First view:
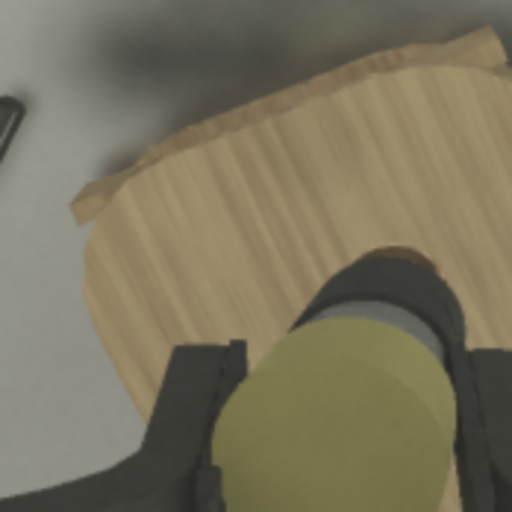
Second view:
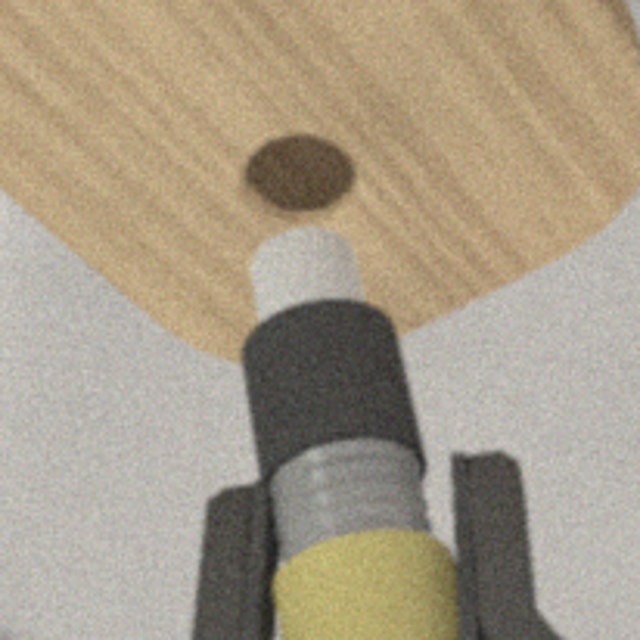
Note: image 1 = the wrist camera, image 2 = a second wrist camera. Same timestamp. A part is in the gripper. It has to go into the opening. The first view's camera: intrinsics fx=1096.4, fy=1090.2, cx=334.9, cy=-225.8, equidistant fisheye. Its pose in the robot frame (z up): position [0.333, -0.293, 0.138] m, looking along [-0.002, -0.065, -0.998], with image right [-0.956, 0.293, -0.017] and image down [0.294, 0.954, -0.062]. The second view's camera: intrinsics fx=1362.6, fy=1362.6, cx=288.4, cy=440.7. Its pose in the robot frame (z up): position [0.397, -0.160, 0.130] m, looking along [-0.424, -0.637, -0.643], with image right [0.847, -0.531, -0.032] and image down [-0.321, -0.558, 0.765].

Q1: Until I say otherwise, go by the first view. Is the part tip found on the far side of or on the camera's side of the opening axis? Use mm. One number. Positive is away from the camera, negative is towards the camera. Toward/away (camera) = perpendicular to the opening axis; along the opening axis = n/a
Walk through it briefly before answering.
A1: The first view: tip at x=397, y=304, opening at x=392, y=293
The second view: tip at x=302, y=260, opening at x=300, y=183
Let g be the gap along the axis, d the offset away from the first view's camera, and s the offset to the right in the first view
s ≈ 0.5 mm
In the first view it looks 1.4 mm out along the axis: 0.4 g + 0.92 d = 1.4
In the second view it looks 8.0 mm out along the axis: 0.63 g - 0.72 d + 0.29 s = 8.0
Solving: g = 9.5 mm, d = -2.6 mm
Final answer: -2.6
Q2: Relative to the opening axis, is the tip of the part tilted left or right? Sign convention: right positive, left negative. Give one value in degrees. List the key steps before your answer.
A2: Tip at x=397, y=304
30 mm back along its center line: x=362, y=386
If it were straight, that would be at x=409, y=440
The difference has a component of 42.4 px left
At about 11.87 px/mm, that's 42.4 / 11.87 = 3.6 mm
Its rear end leans asin(3.6 / 30) = 7° that way, so its tip points right
Final answer: 7
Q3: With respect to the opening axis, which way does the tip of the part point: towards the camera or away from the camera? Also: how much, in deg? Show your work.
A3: Tip at x=397, y=304
30 mm back along its center line: x=362, y=386
If it were straight, that would be at x=409, y=440
The difference has a component of 53.8 px towards the camera
At about 9.64 px/mm, that's 53.8 / 9.64 = 5.6 mm
Its rear end leans asin(5.6 / 30) = 11° that way, so its tip points away from the camera
Final answer: away, 11°
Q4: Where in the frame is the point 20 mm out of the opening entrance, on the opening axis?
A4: x=398, y=367
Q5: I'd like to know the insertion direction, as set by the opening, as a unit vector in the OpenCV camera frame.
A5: [0.02, 0.06, 1.00]
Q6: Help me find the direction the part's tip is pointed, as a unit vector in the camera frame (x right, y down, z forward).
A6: [0.15, 0.24, 0.96]
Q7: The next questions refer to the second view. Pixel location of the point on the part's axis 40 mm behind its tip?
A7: x=368, y=603
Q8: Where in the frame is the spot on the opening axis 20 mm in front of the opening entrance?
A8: x=294, y=313
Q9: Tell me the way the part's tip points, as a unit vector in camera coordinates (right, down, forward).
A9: [-0.14, -0.84, 0.53]
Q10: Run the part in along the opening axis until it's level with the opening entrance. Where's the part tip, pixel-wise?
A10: x=304, y=202
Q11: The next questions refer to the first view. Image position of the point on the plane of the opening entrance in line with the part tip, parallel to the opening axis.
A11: x=394, y=273
